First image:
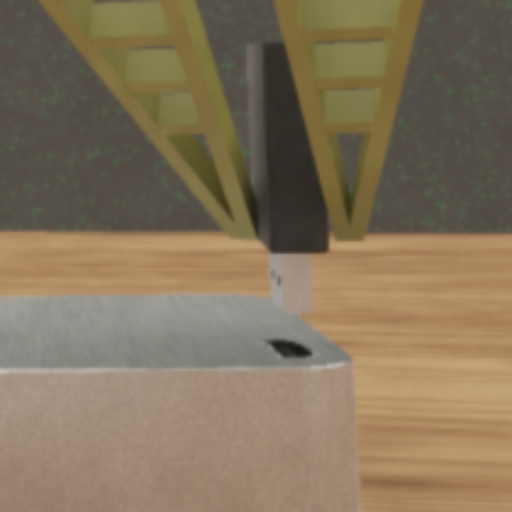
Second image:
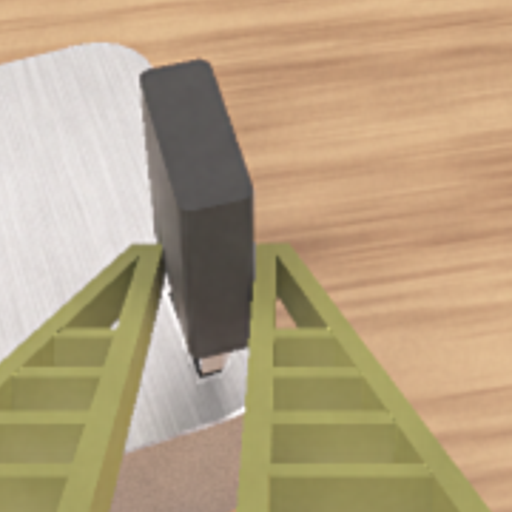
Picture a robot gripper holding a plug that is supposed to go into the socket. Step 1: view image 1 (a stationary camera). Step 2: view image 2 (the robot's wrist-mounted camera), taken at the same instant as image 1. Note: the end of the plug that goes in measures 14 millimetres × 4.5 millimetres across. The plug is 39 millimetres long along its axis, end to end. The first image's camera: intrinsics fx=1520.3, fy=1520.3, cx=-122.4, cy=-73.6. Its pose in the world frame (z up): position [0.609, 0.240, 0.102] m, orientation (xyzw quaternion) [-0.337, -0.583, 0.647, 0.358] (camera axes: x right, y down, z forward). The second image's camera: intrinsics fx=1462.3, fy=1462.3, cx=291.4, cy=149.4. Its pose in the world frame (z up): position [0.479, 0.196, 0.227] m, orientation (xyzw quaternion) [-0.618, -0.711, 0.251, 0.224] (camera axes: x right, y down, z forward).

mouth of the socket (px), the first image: (290, 348)
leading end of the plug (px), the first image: (292, 306)
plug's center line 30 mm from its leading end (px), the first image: (284, 104)
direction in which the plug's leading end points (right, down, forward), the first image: [0.02, 1.00, -0.08]
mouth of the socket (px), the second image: (200, 329)
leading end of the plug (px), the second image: (206, 324)
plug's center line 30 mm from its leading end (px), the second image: (197, 184)
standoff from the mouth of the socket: 0.007 m
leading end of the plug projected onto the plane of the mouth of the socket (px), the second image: (208, 352)
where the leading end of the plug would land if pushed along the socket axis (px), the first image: (294, 353)
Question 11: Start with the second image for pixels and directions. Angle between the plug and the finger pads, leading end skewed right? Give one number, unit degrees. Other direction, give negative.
-1
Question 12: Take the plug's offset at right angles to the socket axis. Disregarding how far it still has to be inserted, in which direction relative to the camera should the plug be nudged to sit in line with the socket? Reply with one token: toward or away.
away
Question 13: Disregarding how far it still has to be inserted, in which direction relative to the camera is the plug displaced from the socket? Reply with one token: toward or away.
toward
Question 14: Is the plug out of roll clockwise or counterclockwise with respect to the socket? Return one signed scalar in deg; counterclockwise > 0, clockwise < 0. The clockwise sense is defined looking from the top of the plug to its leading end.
-4
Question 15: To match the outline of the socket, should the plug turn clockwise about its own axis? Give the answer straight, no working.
no
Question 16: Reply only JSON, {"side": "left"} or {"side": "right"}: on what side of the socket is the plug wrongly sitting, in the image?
{"side": "right"}
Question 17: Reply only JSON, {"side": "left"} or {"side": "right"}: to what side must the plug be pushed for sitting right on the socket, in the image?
{"side": "left"}
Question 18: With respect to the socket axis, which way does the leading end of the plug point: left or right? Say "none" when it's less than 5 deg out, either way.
none
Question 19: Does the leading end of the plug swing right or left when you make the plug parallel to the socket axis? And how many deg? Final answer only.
0 deg
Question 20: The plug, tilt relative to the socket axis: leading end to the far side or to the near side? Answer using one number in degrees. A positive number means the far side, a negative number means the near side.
1
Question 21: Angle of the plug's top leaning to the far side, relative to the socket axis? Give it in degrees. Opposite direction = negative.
-1
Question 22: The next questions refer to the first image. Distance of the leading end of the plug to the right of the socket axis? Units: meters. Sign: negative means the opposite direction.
0.001
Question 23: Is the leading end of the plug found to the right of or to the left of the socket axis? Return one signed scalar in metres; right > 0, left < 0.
0.001
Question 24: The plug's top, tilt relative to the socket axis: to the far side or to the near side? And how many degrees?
near side, 1 deg
